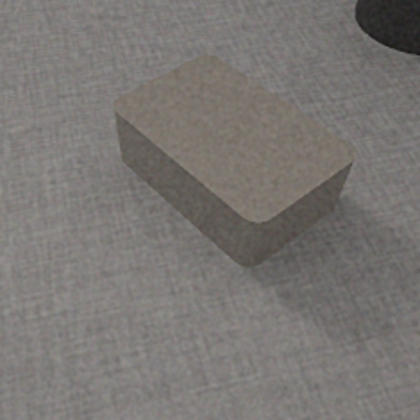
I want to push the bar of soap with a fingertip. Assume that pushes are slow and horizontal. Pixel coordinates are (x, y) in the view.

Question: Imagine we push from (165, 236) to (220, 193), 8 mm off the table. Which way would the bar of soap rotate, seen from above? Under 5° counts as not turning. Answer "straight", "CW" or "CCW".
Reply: CCW
